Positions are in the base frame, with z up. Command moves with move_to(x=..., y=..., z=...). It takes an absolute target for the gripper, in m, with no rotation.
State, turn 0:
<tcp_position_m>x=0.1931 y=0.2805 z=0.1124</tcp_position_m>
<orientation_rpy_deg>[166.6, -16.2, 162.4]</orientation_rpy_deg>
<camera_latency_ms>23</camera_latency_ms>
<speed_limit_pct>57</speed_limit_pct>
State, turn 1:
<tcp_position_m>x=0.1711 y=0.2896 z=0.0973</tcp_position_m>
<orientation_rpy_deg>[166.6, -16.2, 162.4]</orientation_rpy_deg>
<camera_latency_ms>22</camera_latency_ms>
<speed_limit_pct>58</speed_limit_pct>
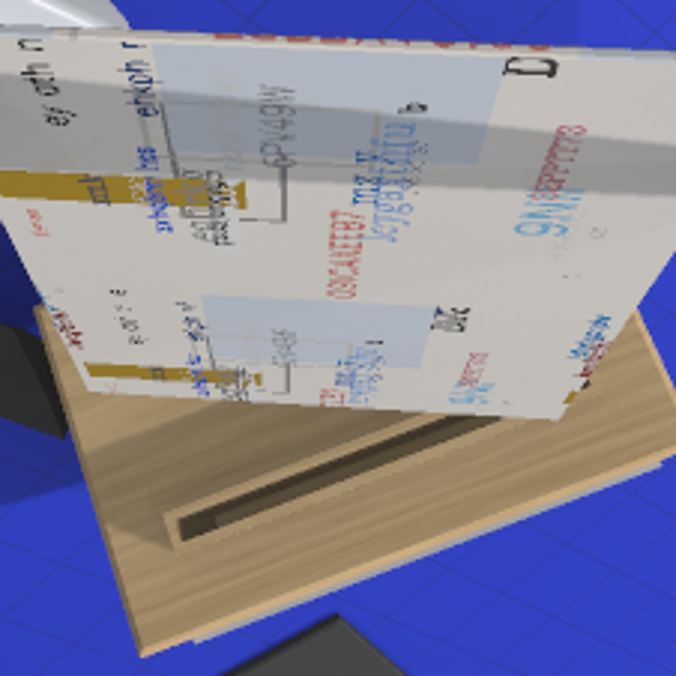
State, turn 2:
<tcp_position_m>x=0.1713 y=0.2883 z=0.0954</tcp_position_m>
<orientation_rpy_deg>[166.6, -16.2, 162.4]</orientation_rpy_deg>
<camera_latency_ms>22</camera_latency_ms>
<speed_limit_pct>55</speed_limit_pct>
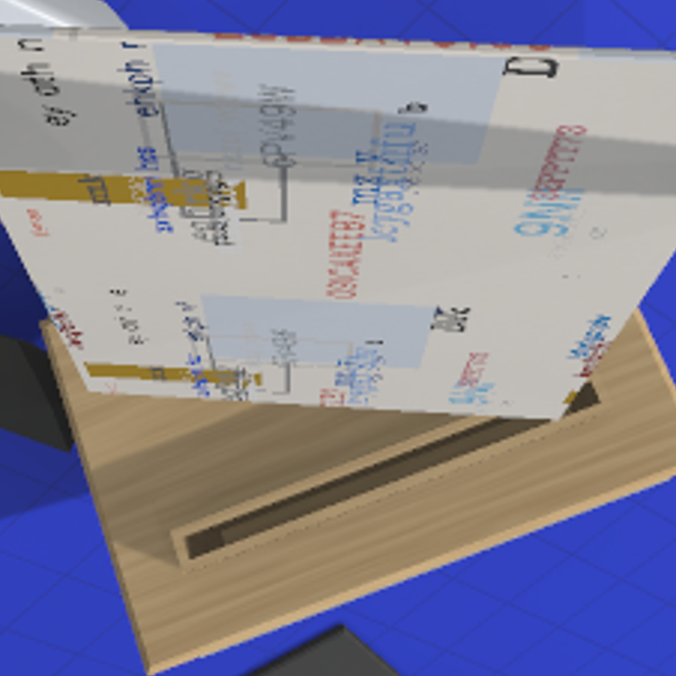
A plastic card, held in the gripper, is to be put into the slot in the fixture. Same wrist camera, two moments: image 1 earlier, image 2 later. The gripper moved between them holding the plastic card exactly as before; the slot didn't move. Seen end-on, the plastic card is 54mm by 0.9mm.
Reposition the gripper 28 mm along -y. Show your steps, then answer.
Now at x=0.1713 y=0.2883 z=0.0954
Move by x=0.0000 y=-0.0280 z=0.0000
x: 0.1713 + 0.0000 = 0.1713
y: 0.2883 - 0.0280 = 0.2603
z: 0.0954 + 0.0000 = 0.0954
Answer: move_to(x=0.1713, y=0.2603, z=0.0954)
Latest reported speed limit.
55%
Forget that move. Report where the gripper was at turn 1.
x=0.1711 y=0.2896 z=0.0973
